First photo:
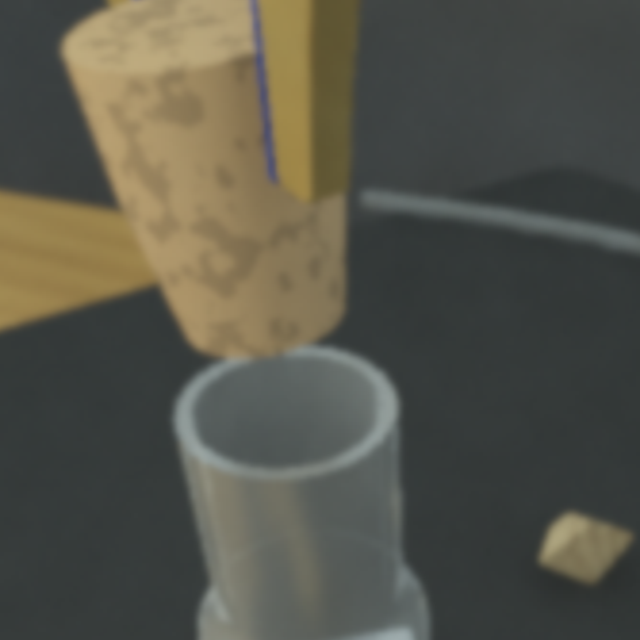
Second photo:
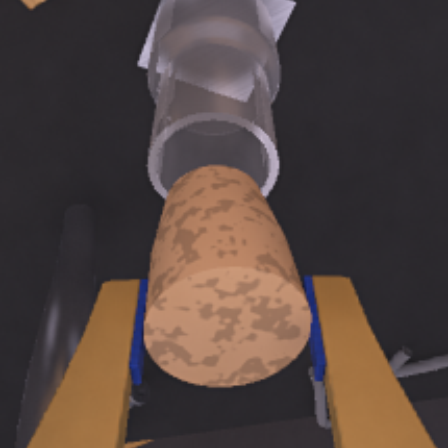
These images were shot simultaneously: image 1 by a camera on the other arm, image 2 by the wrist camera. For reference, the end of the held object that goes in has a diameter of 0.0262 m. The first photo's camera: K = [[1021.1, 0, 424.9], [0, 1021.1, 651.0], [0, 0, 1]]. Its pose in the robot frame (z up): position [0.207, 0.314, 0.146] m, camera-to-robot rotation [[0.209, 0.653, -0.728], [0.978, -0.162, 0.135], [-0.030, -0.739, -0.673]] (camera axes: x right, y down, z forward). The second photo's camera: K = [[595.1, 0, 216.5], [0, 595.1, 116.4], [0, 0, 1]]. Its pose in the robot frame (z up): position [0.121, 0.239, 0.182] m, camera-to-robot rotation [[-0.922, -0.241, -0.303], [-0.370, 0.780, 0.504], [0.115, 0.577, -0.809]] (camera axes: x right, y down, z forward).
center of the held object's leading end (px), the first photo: (265, 313)
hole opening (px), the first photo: (286, 407)
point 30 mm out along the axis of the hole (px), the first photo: (259, 196)
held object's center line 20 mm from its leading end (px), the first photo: (226, 154)
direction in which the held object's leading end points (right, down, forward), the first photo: [0.11, 0.66, 0.74]
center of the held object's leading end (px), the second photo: (214, 206)
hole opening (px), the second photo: (213, 167)
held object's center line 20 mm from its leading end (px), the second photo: (221, 272)
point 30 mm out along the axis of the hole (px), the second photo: (212, 263)
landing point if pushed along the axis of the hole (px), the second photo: (214, 163)
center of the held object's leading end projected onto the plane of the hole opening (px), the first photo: (278, 409)
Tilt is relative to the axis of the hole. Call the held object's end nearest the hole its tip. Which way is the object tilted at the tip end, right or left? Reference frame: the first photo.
Right
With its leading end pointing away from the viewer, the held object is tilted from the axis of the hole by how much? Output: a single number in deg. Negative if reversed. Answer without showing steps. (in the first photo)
-2.1
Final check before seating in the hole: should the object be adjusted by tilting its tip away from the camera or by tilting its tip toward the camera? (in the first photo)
It should be adjusted by tilting its tip 2.1° away from the camera.
